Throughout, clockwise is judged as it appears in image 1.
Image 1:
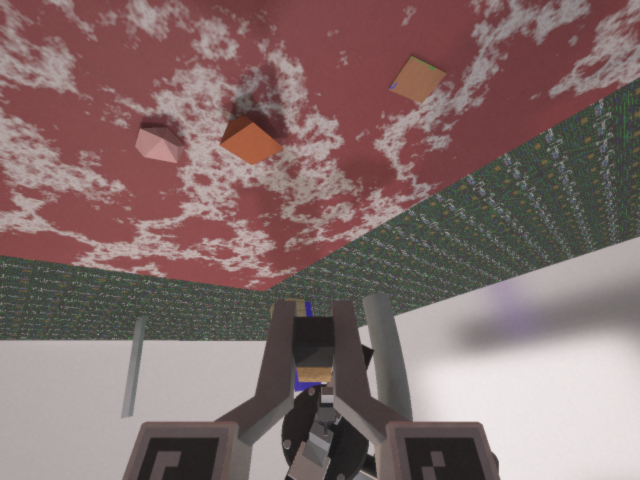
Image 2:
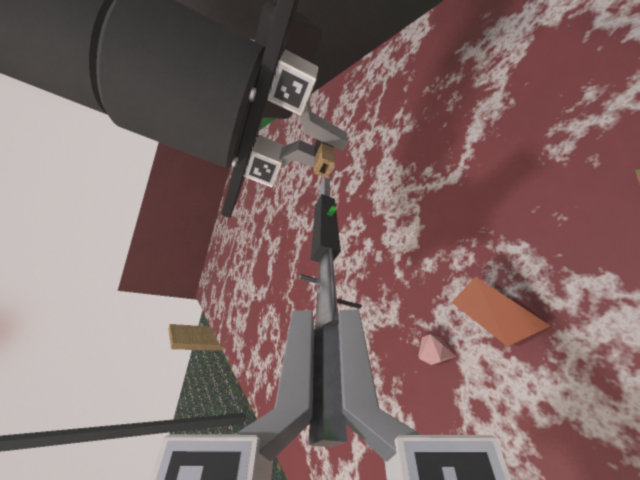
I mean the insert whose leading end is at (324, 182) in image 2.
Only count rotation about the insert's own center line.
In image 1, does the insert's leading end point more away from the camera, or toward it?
toward
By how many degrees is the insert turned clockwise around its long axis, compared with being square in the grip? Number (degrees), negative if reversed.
-27
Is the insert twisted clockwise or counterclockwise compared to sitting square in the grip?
counterclockwise
